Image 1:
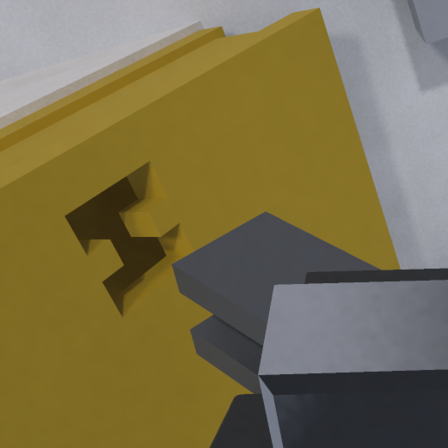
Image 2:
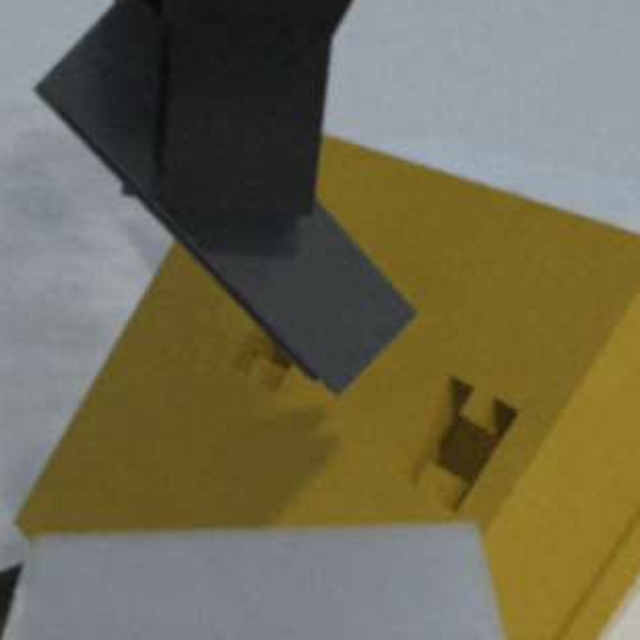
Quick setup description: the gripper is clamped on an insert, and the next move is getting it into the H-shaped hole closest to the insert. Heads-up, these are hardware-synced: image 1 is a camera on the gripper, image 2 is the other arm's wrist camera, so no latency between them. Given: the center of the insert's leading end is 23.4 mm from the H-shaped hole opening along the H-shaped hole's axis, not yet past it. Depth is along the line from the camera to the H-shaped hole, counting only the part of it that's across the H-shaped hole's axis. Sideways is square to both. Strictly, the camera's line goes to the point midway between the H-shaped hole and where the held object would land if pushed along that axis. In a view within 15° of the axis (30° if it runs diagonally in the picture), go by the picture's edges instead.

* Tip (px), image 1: (230, 283)
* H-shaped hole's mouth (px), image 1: (136, 238)
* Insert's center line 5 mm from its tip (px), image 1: (252, 295)
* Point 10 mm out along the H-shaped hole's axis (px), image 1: (177, 238)
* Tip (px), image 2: (360, 346)
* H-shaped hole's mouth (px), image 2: (452, 442)
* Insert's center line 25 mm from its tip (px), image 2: (254, 232)
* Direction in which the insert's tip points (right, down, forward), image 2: [0.66, 0.63, 0.41]
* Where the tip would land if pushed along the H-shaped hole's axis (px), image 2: (451, 407)
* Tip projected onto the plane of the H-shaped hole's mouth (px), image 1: (129, 278)

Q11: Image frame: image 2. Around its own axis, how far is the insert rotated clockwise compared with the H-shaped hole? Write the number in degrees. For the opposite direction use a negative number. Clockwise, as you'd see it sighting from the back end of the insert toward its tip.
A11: 1

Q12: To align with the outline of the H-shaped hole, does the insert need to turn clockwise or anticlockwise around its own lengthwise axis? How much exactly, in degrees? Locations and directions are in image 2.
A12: Anticlockwise, 1°

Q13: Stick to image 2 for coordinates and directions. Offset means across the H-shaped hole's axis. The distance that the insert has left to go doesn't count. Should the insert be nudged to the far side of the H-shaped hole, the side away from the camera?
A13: No

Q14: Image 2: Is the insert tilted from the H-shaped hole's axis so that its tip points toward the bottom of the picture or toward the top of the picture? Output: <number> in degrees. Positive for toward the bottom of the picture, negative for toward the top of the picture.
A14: 14

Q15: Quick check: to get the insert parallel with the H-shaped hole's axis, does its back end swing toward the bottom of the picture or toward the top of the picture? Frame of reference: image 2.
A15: Down

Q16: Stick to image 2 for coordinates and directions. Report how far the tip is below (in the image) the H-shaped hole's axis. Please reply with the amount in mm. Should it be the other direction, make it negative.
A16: -4.9

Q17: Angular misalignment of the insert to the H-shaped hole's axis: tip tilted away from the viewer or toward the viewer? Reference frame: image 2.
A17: Toward

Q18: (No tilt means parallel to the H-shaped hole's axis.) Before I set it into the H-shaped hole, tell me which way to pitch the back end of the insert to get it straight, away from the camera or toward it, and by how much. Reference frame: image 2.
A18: Toward the camera by 16°

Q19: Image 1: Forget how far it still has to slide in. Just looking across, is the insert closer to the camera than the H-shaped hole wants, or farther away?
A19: closer

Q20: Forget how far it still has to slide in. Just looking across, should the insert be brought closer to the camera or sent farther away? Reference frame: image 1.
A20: farther away
